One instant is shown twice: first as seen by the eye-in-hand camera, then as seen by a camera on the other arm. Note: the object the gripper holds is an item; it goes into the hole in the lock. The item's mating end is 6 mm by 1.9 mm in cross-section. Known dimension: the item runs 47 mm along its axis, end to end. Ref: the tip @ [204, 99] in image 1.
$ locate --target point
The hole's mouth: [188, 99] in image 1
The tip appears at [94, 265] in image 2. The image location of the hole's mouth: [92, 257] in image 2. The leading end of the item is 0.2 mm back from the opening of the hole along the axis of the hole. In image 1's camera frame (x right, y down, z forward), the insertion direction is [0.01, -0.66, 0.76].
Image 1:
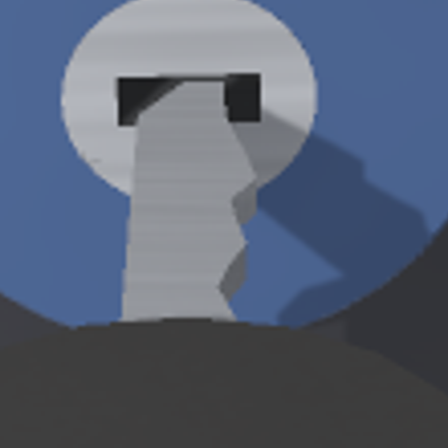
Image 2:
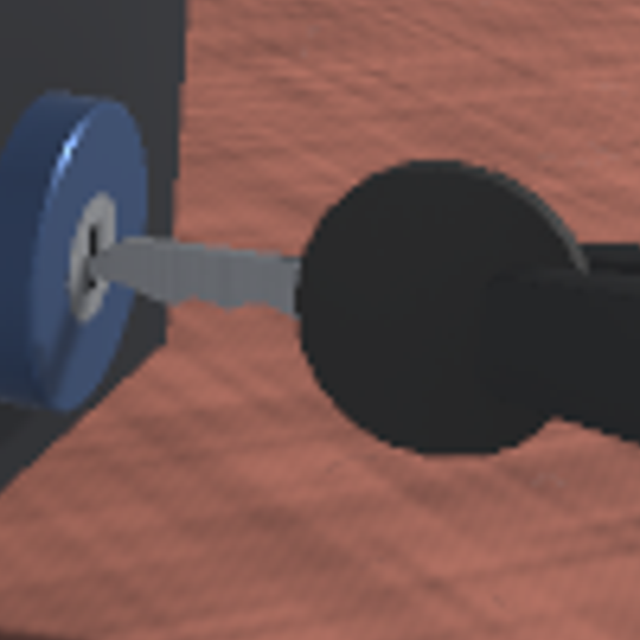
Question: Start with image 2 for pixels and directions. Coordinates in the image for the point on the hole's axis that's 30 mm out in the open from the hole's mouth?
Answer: [404, 312]
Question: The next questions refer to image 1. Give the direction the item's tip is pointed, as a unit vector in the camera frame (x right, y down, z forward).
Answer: [0.05, -0.66, 0.75]
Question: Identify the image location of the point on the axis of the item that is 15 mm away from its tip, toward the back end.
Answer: [193, 281]
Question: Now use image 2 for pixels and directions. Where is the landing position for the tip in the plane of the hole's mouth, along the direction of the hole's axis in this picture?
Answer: [92, 265]
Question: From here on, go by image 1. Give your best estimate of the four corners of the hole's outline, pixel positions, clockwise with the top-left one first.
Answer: [116, 76], [260, 72], [261, 121], [118, 125]
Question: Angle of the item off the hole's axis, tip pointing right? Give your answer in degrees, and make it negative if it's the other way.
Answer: +3
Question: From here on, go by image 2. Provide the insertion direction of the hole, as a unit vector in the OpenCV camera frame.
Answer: [-0.95, -0.16, 0.26]
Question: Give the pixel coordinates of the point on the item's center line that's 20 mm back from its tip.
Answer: [301, 292]
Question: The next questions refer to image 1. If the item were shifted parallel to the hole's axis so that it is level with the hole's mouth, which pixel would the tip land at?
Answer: [204, 96]
